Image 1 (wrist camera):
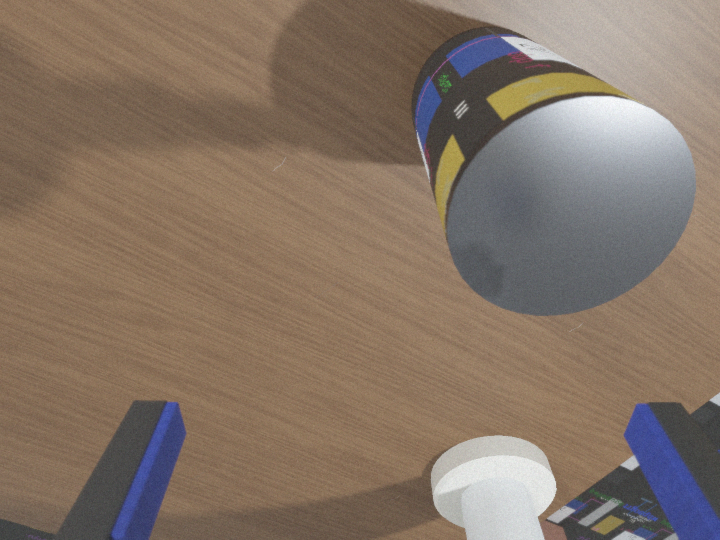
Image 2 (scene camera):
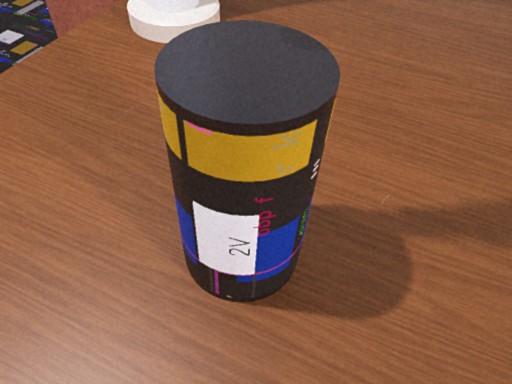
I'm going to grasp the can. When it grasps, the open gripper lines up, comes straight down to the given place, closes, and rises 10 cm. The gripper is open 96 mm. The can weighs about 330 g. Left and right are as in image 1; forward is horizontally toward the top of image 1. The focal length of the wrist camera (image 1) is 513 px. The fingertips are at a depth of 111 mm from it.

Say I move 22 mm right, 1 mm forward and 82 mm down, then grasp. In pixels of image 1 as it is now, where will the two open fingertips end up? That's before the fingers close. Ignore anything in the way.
[313, 233] and [588, 234]

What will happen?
A finger hits the can on the way in.

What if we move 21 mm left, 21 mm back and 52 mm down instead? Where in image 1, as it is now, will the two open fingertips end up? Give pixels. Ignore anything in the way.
[177, 336] and [474, 337]

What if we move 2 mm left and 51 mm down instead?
[224, 284] and [546, 286]

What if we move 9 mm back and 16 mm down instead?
[208, 390] and [590, 391]
